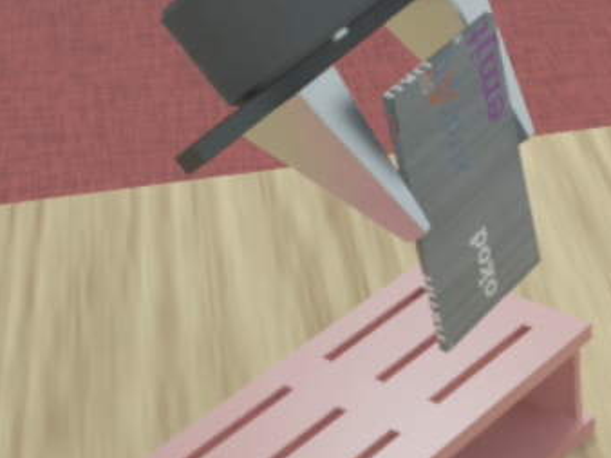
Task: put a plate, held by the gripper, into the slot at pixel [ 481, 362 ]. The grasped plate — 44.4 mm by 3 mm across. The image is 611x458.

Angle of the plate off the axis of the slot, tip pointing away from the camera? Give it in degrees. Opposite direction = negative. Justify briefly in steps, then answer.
Tip at (491,305)
50 mm back along its center line: (461,163)
If it were straight, that would be at (483,152)
The difference has a component of 8.3 px closer to the camera
At about 1.79 px/mm, that's 8.3 / 1.79 = 4.6 mm
Its top leans asin(4.6 / 50) = 5° that way, so its tip points farther from the camera
Final answer: 5

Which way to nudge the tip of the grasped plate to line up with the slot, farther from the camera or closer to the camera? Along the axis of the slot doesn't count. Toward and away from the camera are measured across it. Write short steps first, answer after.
Tip at (491,305), slot at (481,362)
Gap along the axis ≈ 24.3 mm
Pushed straight in, it lands at (495,375)
Its miss has a component of 13.9 px closer to the camera
Scale that way ≈ 1.99 px/mm
Offset = 13.9 / 1.99 = 7.0 mm
Final answer: Farther

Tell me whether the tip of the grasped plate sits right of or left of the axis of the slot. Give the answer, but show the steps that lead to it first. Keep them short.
Tip at (491,305), slot at (481,362)
Gap along the axis ≈ 24.3 mm
Pushed straight in, it lands at (495,375)
Its miss has a component of 13.5 px right
Scale that way ≈ 3.46 px/mm
Offset = 13.5 / 3.46 = 3.9 mm
Final answer: Right

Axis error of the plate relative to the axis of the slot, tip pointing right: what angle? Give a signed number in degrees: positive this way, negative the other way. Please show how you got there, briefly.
Tip at (491,305)
50 mm back along its center line: (461,163)
If it were straight, that would be at (483,152)
The difference has a component of 21.8 px left
At about 3.69 px/mm, that's 21.8 / 3.69 = 5.9 mm
Its top leans asin(5.9 / 50) = 7° that way, so its tip points right
Final answer: 7

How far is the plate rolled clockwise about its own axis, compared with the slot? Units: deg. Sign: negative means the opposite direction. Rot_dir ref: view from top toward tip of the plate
0

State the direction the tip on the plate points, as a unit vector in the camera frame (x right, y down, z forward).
[0.10, 0.84, 0.54]

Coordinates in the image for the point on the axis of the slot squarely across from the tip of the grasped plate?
(477,292)
